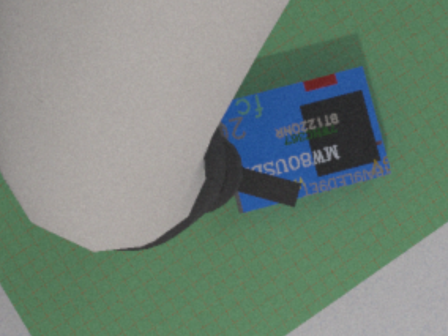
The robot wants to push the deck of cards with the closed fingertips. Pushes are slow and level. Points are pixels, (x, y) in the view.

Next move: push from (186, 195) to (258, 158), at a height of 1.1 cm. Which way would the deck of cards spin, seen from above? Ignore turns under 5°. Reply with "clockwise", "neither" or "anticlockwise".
neither

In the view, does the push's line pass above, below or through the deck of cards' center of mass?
Through it

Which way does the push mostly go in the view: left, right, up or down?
right
